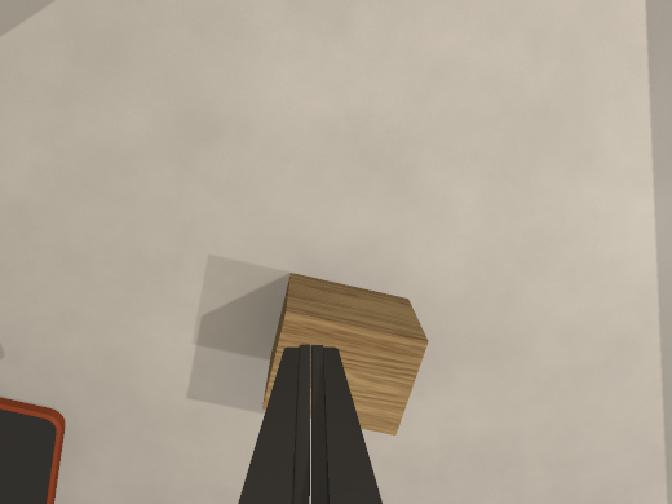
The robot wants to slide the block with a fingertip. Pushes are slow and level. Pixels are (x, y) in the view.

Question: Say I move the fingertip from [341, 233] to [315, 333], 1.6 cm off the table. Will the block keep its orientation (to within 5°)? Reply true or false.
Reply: false
